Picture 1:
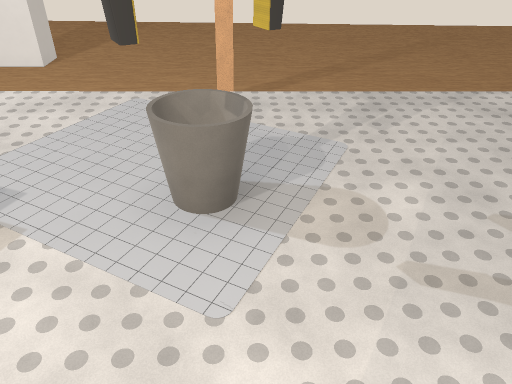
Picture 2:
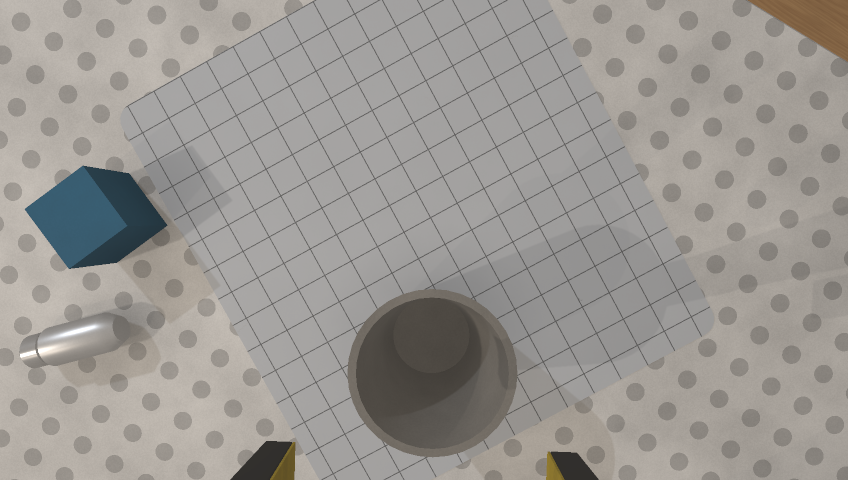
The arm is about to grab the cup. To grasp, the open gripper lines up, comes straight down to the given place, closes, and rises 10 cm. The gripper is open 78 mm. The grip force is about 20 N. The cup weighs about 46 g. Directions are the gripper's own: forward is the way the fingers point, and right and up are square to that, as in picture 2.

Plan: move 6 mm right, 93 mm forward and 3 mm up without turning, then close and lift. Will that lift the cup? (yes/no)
yes

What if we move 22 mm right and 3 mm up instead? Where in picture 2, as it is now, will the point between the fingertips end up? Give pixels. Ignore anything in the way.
[491, 466]

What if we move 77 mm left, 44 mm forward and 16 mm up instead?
[232, 369]

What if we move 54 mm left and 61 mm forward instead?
[298, 395]

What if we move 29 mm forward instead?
[421, 432]

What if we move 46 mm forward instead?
[422, 414]

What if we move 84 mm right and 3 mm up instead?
[691, 472]

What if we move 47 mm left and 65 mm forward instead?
[317, 393]
